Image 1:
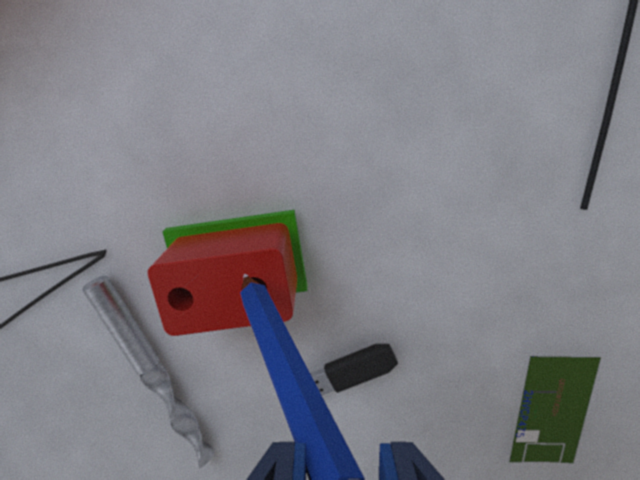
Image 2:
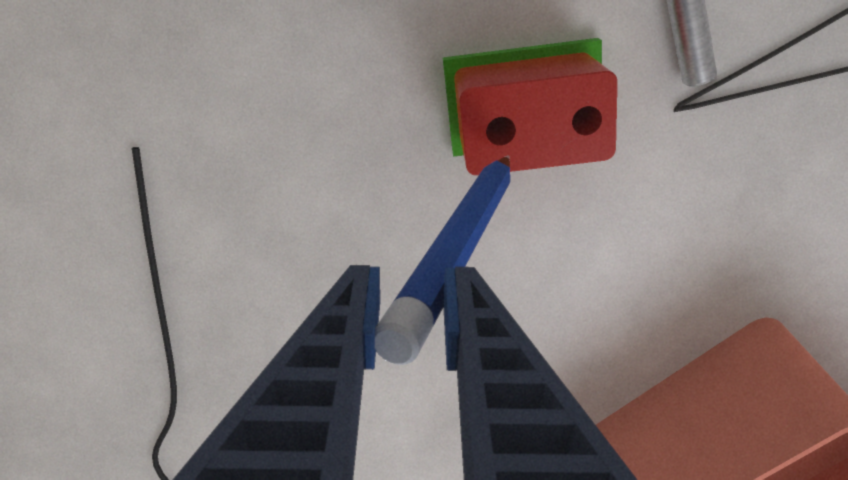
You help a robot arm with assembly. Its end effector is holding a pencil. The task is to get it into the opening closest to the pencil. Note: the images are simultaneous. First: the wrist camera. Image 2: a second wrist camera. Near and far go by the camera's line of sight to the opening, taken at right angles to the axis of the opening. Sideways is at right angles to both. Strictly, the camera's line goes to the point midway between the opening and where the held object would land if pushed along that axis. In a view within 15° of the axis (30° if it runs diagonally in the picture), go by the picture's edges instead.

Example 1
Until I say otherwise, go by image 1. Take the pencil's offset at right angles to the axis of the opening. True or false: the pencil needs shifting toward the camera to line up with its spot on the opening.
False
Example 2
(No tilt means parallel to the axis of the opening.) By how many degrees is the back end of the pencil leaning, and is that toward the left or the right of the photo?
17°, toward the right.
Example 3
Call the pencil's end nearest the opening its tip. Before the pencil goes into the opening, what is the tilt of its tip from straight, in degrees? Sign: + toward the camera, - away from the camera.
-7°
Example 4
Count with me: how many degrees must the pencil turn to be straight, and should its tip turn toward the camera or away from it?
7 degrees, toward the camera.
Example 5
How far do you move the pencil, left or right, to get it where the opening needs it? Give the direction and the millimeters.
5 mm right
